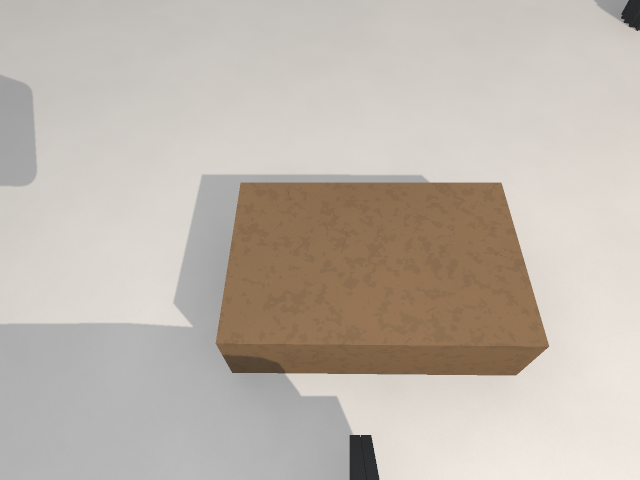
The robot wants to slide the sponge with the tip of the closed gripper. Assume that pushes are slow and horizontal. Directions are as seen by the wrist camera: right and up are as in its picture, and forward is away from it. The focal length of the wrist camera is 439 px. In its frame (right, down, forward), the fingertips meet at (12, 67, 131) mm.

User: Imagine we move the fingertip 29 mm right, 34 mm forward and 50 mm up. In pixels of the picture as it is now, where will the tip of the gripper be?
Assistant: (429, 285)

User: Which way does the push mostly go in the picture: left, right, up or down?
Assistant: up

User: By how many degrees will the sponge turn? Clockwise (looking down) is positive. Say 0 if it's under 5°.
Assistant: -31

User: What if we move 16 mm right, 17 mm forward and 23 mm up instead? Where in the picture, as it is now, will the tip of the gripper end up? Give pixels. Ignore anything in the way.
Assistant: (403, 370)
